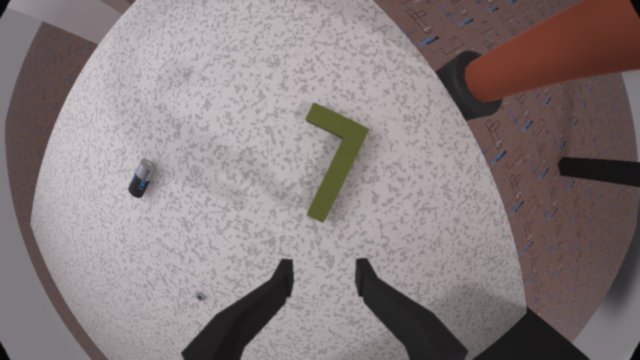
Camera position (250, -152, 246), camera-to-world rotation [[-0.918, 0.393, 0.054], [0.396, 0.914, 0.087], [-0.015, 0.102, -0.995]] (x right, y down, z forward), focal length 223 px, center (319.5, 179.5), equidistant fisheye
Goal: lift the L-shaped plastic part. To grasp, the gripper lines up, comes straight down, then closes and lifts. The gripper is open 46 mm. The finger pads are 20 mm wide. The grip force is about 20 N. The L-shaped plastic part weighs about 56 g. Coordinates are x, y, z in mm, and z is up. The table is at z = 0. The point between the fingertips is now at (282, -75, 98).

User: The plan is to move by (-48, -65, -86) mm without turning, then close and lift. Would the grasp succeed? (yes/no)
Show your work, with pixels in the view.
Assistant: Open fingertips: (320, 161) and (363, 161)
Their height above the table: 12 mm
Way in: clear.
The fingers overlap it by 8 mm from their tips.
Width at the pads: 31 mm
Once gripped, the pads press on it head-on.
Weight: about 56 g
Center of mass: (334, 157), 9 mm horizontally from the middle of where it's gripped
The pads can hold that.
Answer: yes
